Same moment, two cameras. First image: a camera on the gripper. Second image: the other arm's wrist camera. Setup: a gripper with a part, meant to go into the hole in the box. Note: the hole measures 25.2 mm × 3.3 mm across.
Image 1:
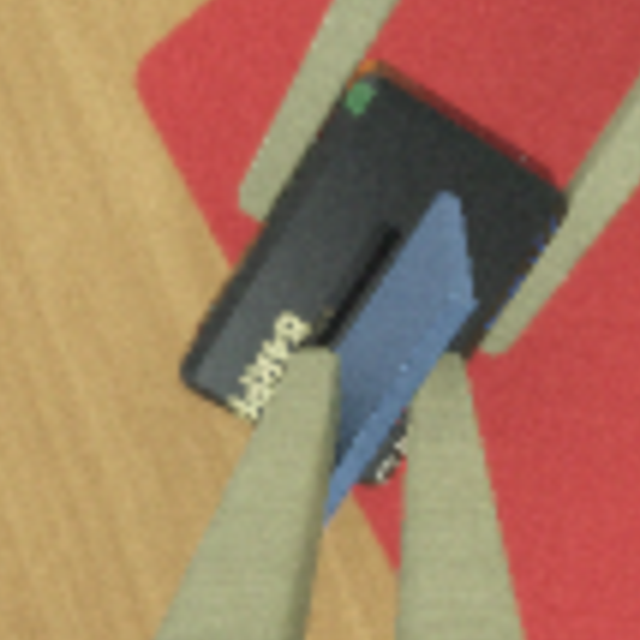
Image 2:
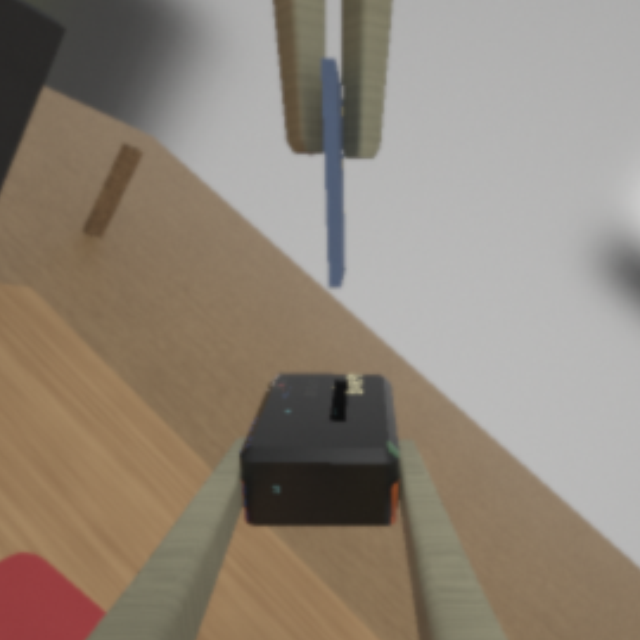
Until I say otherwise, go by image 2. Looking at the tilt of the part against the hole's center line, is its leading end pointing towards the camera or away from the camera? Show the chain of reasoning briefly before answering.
If it were straight, the part would be seen about 80° from end-on
It's seen about 82° from end-on
Its back end leans 82 - 80 = 2° away from the camera, so its leading end points towards the camera
So: towards

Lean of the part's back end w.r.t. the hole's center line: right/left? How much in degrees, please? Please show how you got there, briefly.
Leading end at x=337, y=278
30 mm back along its center line: x=332, y=87
If it were straight, that would be at x=336, y=86
The difference has a component of 4.0 px left
At about 6.25 px/mm, that's 4.0 / 6.25 = 0.6 mm
Its back end leans asin(0.6 / 30) = 1° that way, so its leading end points right
So: 1° left

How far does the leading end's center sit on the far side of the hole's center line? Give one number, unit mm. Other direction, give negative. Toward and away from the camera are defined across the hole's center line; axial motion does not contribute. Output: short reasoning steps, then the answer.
Image 2: leading end at x=337, y=278, hole at x=339, y=398
Image 1: leading end at x=387, y=291, hole at x=336, y=310
Let g be the gap along the axis, d the offset away from image 2's camera, and s the offset to the right in image 2
s ≈ -0.2 mm
In image 2 it looks 21.9 mm out along the axis: 0.93 g + 0.36 d = 21.9
In image 1 it looks -2.6 mm out along the axis: 0.29 g + 0.89 d - 0.36 s = -2.6
Solving: g = 28.3 mm, d = -12.2 mm
So: -12.2

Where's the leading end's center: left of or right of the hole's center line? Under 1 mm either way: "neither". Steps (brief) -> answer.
Leading end at x=337, y=278, hole at x=339, y=398
Gap along the axis ≈ 28.3 mm
Pushed straight in, it lands at x=338, y=420
Its miss has a component of 1.1 px left
Scale that way ≈ 4.71 px/mm
Offset = 1.1 / 4.71 = 0.2 mm
So: neither

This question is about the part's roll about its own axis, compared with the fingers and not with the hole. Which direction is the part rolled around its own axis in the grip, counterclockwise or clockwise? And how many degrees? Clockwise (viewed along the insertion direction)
32° clockwise

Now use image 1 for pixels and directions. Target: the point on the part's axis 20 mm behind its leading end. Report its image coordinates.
x=385, y=364

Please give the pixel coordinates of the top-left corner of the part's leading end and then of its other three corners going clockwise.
x=442, y=189, x=460, y=200, x=335, y=389, x=317, y=379

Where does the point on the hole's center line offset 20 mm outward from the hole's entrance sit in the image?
x=329, y=363

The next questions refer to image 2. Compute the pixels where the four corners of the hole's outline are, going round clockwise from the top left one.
x=334, y=379, x=348, y=380, x=345, y=421, x=329, y=421

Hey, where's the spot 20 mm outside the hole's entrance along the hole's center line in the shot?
x=339, y=308

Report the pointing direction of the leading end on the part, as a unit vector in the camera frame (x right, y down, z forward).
[-0.02, 0.91, 0.40]

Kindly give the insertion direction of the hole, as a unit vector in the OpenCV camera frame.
[-0.04, 0.90, 0.44]

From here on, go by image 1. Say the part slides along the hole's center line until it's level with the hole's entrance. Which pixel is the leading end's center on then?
x=388, y=226
